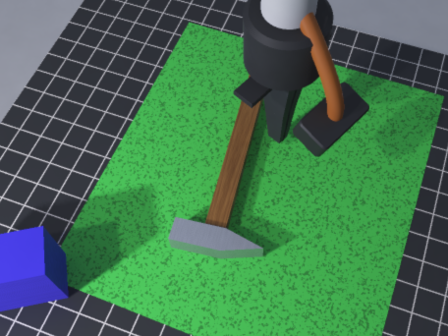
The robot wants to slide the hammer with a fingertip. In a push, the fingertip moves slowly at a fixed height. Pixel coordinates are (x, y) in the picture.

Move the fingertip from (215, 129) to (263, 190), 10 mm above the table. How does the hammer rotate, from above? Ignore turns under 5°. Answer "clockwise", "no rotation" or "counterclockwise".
clockwise
